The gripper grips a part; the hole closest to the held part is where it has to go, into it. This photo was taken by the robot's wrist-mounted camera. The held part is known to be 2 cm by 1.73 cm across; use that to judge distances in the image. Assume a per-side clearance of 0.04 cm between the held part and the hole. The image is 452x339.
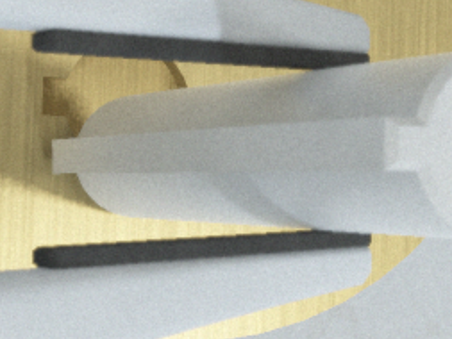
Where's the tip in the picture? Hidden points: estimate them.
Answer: (137, 156)

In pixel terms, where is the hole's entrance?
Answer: (129, 102)

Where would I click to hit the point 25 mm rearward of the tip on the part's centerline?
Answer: (215, 153)

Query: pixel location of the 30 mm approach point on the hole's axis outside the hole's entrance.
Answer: (242, 92)

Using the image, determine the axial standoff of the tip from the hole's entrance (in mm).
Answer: 2.1

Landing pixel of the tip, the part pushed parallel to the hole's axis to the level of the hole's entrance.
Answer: (130, 156)

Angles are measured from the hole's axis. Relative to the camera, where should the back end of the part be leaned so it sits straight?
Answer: Away from the camera

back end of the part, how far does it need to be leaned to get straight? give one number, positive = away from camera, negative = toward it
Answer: +5°

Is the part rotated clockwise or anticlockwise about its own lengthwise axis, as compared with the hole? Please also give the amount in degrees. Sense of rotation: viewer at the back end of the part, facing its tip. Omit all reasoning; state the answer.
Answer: 3 degrees anticlockwise

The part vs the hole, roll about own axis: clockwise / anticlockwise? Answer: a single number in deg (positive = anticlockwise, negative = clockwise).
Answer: 3
